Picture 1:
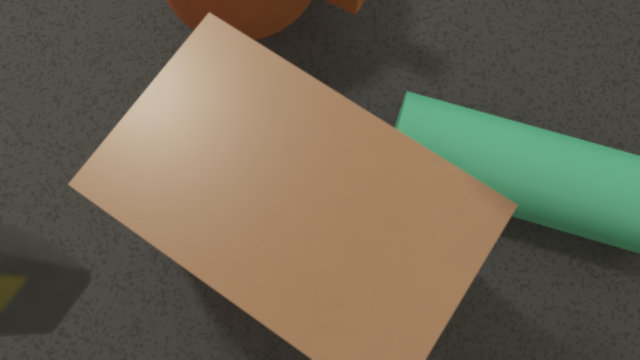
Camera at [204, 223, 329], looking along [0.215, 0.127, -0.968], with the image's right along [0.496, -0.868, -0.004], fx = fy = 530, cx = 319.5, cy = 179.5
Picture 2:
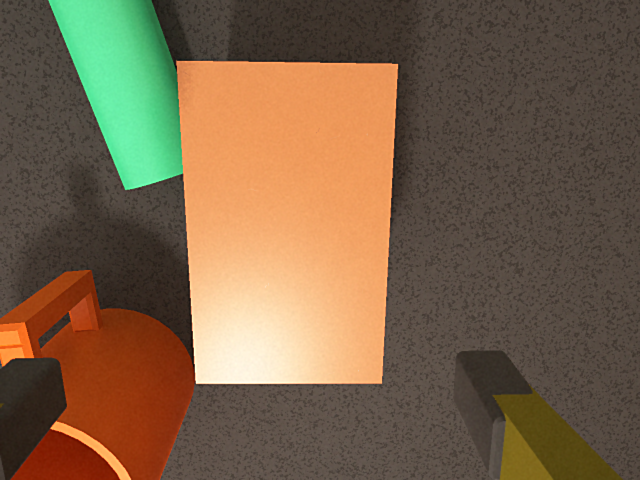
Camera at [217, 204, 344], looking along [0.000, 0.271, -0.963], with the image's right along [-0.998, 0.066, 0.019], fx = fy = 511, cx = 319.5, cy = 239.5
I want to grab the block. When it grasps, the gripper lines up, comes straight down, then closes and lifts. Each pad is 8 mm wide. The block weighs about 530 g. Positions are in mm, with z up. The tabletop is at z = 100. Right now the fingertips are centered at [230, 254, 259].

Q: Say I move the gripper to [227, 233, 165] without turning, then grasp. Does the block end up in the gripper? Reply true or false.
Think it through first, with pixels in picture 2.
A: Open fingertips: [185, 185] and [393, 182]
Their height above the table: 65 mm
Way in: clear.
The fingers overlap it by 24 mm from their tips.
Width at the pads: 63 mm
Once gripped, the pads press on it head-on.
Weight: about 530 g
Center of mass: [293, 207], 13 mm horizontally from the middle of where it's gripped
The pads can hold that.
Answer: true

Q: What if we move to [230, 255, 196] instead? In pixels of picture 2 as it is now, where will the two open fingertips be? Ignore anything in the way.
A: [160, 275] and [398, 272]

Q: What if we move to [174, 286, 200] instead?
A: [351, 361] and [582, 357]

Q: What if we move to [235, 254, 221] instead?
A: [116, 305] and [398, 300]

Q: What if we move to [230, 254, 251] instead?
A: [82, 362] and [443, 356]

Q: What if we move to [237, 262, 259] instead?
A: [40, 420] and [421, 413]
